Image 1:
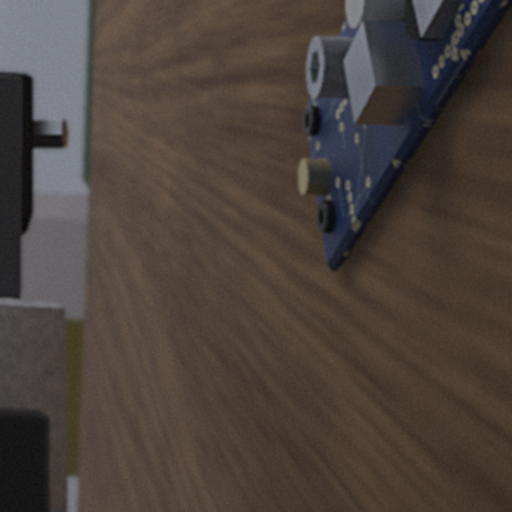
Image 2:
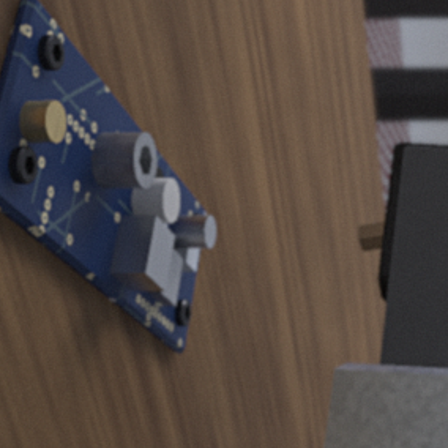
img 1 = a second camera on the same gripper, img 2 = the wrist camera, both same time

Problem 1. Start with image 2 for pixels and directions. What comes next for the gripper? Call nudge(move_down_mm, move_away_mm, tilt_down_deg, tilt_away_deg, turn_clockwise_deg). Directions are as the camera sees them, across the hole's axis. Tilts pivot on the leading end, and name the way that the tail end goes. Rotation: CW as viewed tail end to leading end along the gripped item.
nudge(-10.8, 4.4, 9, 10, -4)
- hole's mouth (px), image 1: [314, 67]
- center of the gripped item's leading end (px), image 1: [66, 133]
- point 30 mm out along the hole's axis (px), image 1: [77, 59]
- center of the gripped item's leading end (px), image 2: [362, 238]
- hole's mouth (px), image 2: [145, 160]
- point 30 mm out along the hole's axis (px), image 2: [358, 159]
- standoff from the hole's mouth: 31.4 mm
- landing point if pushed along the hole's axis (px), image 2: [132, 238]
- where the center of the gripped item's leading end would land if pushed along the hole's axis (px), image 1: [328, 143]
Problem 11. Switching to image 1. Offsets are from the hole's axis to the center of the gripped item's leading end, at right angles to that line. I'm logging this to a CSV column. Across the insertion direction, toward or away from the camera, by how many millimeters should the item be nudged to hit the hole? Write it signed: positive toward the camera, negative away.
-6.9
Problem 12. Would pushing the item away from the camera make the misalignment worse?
No
